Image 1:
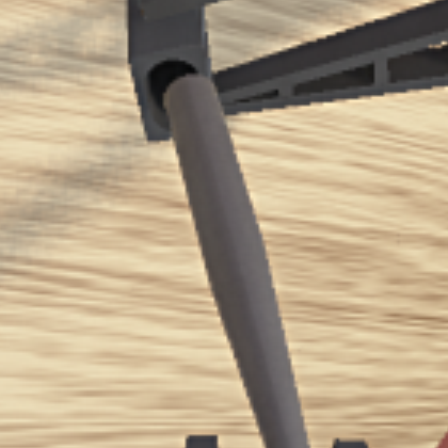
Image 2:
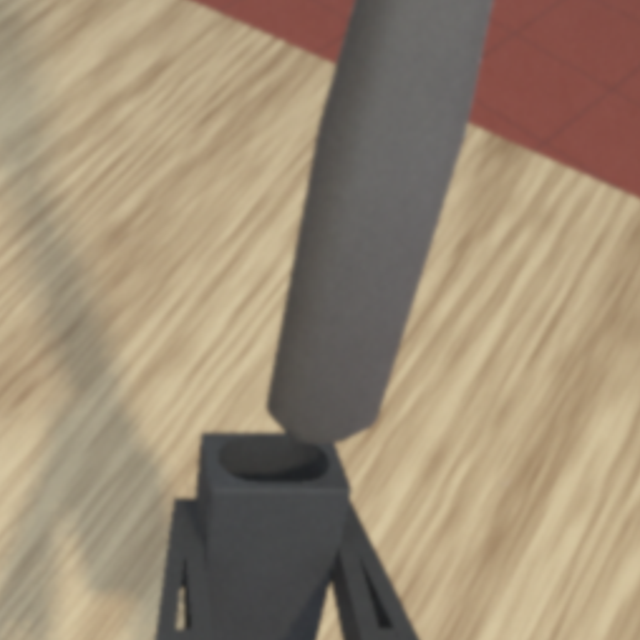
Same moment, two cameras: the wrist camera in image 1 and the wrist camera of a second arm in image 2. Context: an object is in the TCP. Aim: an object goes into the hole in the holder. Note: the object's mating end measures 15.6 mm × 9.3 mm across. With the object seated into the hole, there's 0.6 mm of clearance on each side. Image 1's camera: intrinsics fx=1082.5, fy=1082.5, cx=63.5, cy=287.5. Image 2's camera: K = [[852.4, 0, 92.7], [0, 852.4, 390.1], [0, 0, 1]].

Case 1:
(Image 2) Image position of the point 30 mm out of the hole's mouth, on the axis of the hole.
[300, 282]

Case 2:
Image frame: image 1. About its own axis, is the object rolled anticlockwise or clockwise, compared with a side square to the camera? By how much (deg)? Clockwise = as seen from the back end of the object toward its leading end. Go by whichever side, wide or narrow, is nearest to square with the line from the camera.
3.6° clockwise

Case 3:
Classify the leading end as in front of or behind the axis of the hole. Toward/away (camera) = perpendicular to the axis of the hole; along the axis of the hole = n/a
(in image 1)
in front

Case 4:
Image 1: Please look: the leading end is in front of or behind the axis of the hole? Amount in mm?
4.9 mm in front

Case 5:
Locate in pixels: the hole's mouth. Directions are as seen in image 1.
[174, 96]

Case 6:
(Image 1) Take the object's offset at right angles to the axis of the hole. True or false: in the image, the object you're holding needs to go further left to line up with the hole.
True

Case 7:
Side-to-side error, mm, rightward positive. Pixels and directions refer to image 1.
2.7 mm

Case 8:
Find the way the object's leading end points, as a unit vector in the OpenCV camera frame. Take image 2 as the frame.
[-0.01, 0.76, 0.65]

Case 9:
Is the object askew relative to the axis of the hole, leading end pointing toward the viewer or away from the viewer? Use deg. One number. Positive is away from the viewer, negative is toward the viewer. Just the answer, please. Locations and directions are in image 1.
1.0

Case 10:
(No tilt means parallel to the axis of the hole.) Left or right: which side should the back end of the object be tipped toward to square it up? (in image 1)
Left

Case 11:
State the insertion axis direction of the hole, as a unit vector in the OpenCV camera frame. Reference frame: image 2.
[0.00, 0.82, 0.57]

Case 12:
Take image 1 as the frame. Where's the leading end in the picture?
[189, 98]

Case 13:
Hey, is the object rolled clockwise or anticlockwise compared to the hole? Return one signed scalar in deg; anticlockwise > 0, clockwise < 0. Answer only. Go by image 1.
0.5

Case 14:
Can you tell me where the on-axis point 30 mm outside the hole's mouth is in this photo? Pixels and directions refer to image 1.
[183, 199]

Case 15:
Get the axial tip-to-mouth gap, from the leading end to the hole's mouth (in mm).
8.1

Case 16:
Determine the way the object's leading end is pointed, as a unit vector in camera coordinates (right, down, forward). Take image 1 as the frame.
[-0.08, -0.69, 0.72]

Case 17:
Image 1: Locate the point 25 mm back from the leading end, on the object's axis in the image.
[213, 184]

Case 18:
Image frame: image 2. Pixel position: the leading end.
[316, 429]

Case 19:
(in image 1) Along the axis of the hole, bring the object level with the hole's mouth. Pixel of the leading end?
[187, 73]

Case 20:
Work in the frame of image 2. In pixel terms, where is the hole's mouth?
[273, 459]

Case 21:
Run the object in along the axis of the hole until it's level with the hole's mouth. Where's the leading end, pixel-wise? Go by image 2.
[308, 472]

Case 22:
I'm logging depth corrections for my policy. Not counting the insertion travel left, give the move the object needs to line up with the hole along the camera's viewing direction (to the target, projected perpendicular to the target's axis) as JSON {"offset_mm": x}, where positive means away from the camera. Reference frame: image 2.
{"offset_mm": 1.6}

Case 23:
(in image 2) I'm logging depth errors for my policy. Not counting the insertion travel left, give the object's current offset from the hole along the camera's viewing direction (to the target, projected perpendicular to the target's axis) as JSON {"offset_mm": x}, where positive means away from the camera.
{"offset_mm": -1.6}
